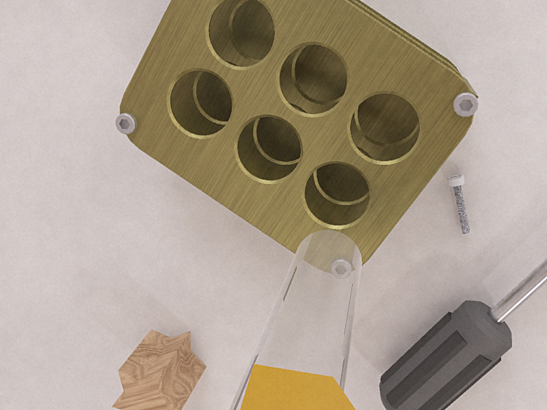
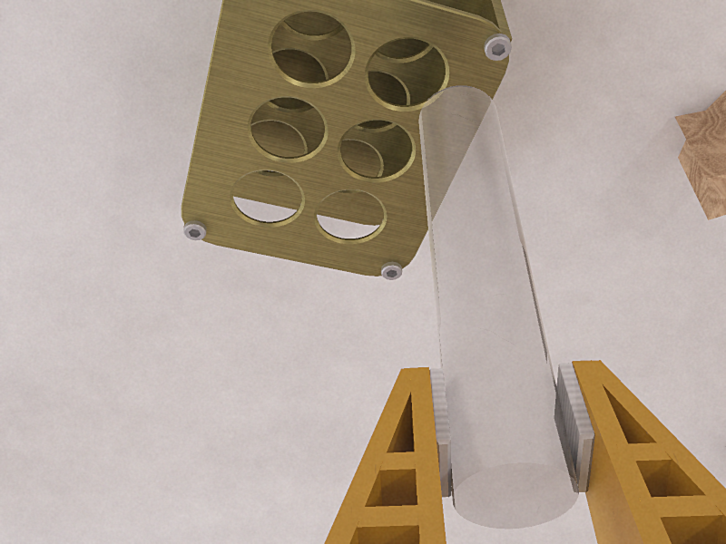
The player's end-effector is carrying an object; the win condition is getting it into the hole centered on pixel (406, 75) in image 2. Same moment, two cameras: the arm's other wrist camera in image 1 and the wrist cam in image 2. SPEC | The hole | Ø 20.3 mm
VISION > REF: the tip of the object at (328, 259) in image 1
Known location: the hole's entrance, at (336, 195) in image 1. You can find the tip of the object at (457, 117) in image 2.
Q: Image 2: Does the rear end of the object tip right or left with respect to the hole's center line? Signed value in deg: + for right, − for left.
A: -1
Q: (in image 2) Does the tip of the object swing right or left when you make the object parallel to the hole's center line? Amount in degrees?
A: 1° left
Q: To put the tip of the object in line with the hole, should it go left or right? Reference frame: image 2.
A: Left
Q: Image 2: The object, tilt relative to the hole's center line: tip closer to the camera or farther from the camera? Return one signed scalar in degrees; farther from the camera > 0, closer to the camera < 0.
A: 1
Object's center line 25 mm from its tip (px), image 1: (317, 299)
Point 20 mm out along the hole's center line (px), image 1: (327, 216)
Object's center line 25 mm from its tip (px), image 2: (467, 183)
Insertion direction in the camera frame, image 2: [-0.02, -0.71, 0.70]
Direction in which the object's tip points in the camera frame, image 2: [0.00, -0.69, 0.72]
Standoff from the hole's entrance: 24.9 mm
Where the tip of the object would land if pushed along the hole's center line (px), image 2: (447, 61)
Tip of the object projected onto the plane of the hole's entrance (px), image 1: (339, 229)
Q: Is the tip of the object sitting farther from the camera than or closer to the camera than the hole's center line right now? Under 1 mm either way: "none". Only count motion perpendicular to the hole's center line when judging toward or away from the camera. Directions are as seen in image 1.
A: Farther
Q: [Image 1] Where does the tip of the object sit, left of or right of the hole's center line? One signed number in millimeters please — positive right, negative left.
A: 4.4
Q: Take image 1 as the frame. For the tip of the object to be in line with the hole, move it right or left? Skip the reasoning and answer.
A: Left
